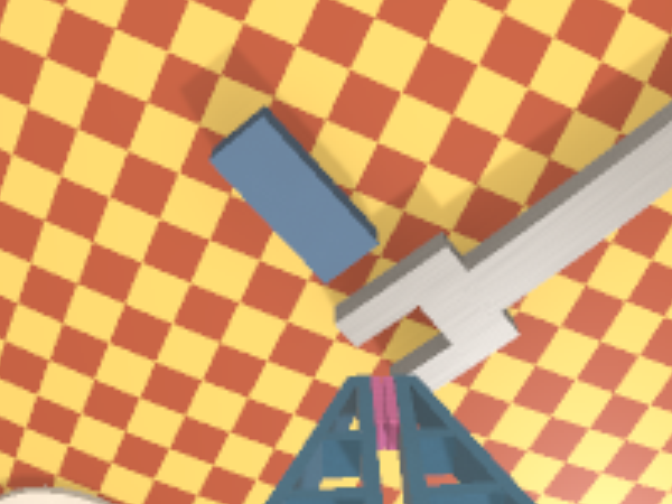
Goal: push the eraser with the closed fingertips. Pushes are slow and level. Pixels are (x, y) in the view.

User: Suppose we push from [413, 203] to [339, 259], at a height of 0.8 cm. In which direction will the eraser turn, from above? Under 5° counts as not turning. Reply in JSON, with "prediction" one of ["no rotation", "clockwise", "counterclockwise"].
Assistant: {"prediction": "clockwise"}
